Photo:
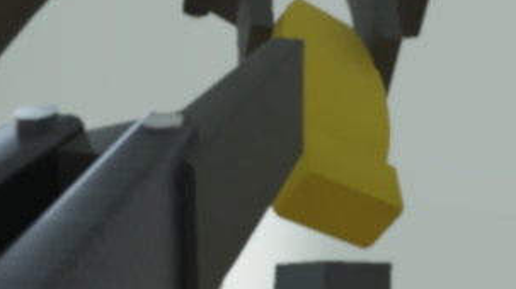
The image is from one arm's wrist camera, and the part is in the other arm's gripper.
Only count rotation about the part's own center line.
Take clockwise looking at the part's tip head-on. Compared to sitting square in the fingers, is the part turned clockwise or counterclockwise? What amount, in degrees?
Clockwise, 26°
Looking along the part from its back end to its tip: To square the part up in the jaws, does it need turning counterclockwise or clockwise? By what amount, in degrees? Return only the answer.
Clockwise, 26°
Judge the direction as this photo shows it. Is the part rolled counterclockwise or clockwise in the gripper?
Clockwise
